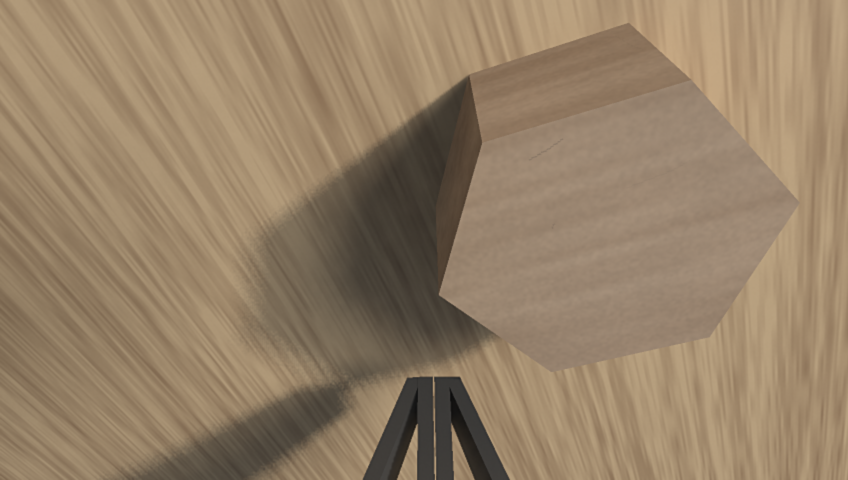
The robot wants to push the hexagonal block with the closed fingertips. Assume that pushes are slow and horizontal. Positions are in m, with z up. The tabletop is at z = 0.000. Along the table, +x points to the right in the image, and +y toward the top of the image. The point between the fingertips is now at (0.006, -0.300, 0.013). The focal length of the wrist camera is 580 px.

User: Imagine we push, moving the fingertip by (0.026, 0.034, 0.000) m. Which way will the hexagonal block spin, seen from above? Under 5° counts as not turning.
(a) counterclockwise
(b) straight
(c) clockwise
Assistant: a

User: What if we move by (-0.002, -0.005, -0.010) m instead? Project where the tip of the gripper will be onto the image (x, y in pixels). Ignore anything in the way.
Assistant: (422, 366)

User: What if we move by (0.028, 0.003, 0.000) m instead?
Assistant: (616, 380)
